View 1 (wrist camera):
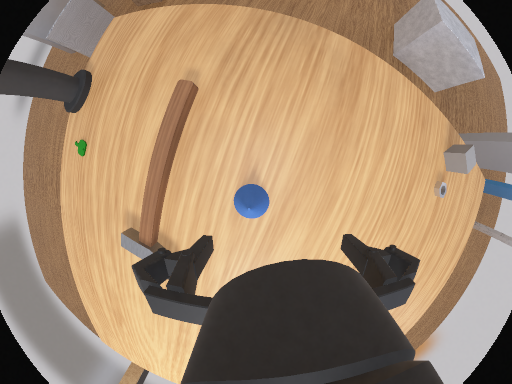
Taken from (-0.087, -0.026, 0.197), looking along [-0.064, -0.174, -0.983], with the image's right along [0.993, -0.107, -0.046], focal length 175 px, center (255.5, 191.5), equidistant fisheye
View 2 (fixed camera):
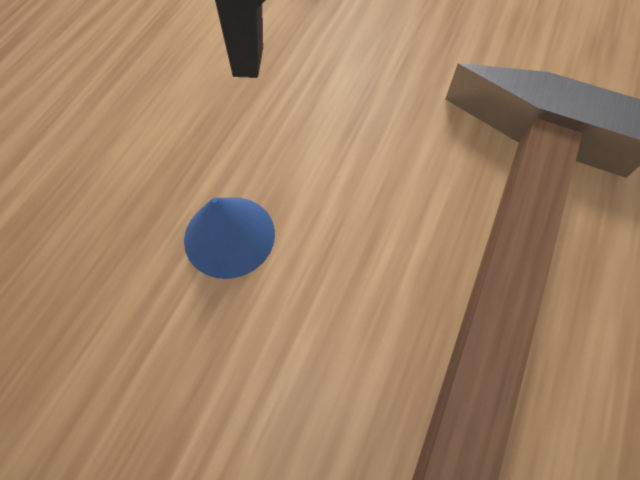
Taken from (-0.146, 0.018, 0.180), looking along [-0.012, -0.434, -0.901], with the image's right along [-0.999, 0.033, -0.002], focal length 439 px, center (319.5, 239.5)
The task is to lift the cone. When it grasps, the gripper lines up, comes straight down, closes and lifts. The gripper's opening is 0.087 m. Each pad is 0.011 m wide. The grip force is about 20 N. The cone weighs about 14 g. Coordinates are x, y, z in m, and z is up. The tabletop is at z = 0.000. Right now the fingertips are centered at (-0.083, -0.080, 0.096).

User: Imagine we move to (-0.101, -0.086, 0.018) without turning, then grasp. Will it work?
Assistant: No.

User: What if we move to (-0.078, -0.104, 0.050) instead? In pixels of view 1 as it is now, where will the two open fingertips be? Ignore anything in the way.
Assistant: (236, 244) and (326, 243)

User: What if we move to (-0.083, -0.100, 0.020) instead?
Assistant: (235, 228) and (313, 228)

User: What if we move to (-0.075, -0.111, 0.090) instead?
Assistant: (232, 275) and (343, 271)

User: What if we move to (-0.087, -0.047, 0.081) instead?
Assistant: (205, 191) and (329, 191)
